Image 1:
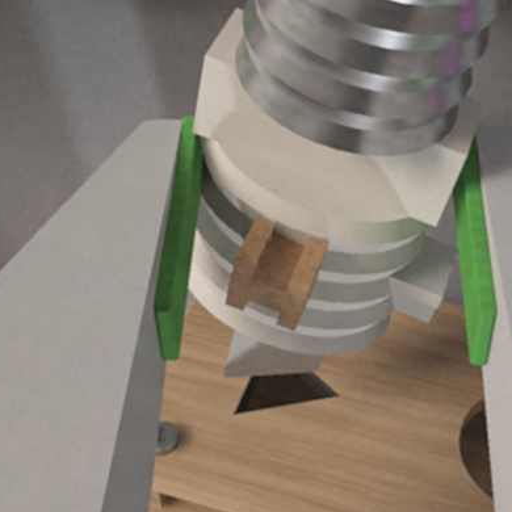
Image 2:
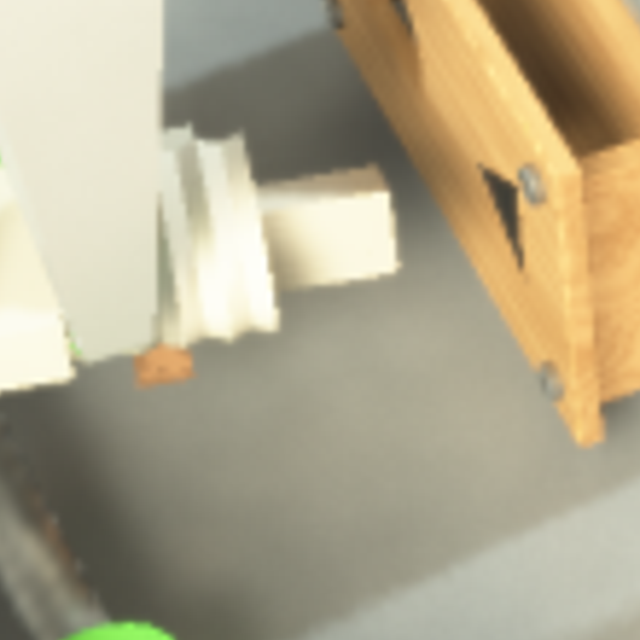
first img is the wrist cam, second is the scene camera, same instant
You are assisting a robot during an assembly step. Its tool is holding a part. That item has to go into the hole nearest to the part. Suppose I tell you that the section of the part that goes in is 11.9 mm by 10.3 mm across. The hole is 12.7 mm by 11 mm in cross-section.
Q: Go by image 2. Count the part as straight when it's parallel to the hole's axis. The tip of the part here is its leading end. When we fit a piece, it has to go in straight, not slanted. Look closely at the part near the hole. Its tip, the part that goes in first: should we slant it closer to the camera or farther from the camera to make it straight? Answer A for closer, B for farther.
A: B
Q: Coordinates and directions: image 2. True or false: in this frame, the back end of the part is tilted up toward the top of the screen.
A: True
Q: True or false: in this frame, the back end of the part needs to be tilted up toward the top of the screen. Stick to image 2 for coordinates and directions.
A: False
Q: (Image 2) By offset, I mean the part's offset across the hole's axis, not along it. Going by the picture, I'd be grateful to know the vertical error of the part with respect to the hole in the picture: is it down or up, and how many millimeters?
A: Up, 4.0 mm
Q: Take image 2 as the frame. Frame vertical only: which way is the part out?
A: Toward the top
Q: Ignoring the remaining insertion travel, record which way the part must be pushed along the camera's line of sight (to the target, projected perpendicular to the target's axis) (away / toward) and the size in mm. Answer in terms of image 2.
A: Away, 3.8 mm
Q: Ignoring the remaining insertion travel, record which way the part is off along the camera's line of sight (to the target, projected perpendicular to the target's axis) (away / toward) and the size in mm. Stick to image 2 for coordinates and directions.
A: Toward, 3.8 mm
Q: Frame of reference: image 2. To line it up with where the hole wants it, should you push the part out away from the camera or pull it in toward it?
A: Push out
